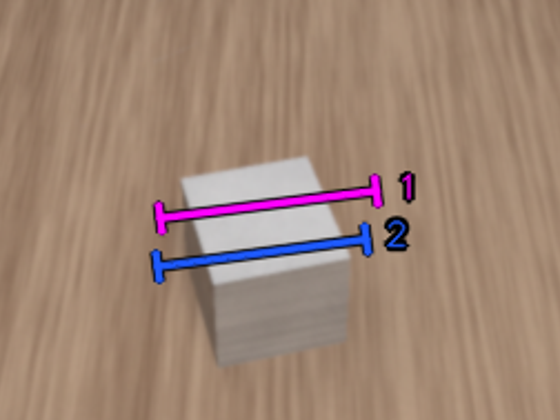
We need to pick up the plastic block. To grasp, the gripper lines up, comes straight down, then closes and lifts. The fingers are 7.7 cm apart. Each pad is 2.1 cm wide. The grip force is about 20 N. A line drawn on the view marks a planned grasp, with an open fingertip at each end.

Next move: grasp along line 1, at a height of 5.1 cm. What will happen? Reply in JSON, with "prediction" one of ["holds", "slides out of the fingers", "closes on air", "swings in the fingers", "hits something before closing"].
{"prediction": "closes on air"}
